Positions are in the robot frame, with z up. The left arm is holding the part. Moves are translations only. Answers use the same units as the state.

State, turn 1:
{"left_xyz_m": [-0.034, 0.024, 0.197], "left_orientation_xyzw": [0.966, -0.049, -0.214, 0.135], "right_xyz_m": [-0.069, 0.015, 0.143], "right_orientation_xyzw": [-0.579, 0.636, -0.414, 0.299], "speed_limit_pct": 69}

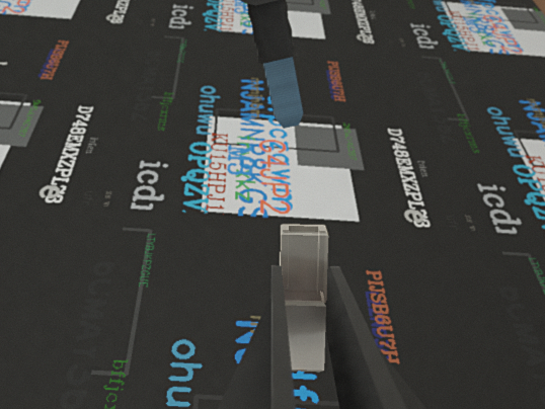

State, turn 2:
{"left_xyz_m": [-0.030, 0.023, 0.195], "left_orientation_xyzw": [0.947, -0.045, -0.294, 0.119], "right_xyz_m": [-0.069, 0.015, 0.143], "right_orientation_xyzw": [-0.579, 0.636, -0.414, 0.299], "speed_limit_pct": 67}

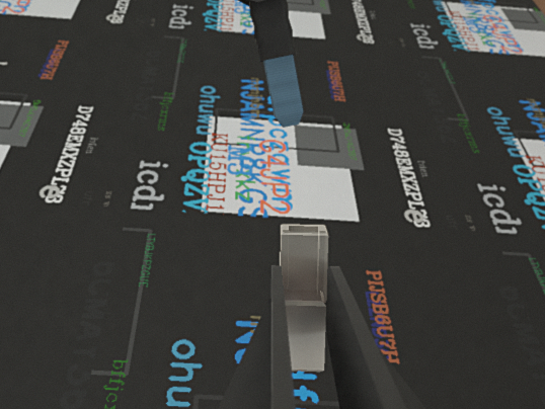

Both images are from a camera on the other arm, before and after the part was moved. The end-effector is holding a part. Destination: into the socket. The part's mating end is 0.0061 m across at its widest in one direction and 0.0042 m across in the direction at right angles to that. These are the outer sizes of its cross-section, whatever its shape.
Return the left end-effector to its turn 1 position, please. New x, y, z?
[-0.034, 0.024, 0.197]

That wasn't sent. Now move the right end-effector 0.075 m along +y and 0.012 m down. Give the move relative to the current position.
[0.000, 0.075, -0.012]
